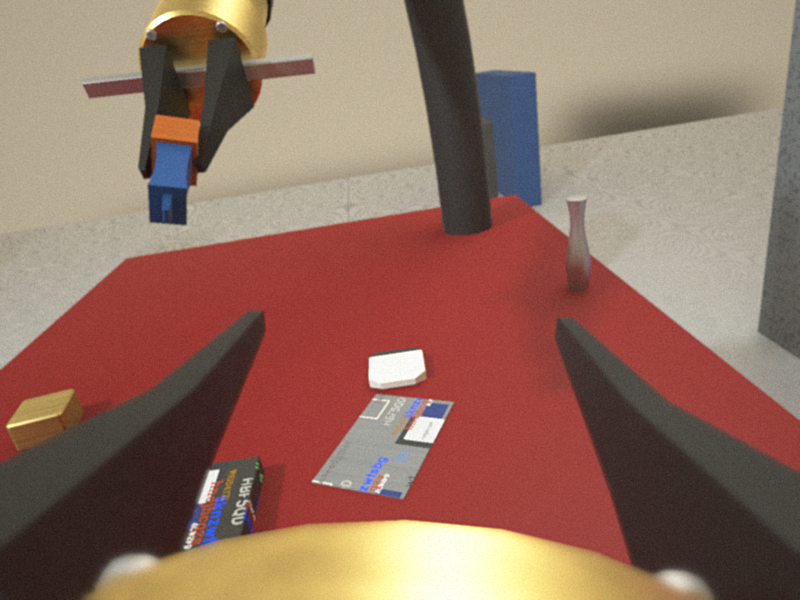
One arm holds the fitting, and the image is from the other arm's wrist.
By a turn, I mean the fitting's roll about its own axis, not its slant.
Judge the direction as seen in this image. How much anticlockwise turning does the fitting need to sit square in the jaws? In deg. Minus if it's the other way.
19
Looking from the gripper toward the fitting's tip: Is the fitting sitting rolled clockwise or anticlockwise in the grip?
Anticlockwise
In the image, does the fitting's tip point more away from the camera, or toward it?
Toward
